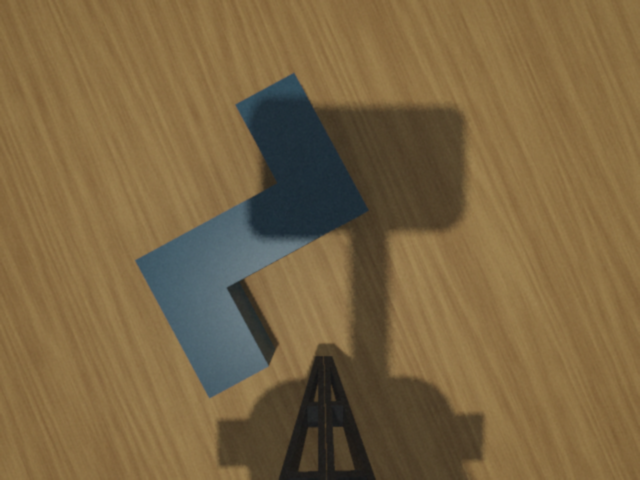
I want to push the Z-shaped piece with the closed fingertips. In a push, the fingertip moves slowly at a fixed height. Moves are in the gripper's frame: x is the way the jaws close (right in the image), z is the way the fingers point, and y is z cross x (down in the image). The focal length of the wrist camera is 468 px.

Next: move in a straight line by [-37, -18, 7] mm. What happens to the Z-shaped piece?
It slides, and turns clockwise by about 20° (seen from above).
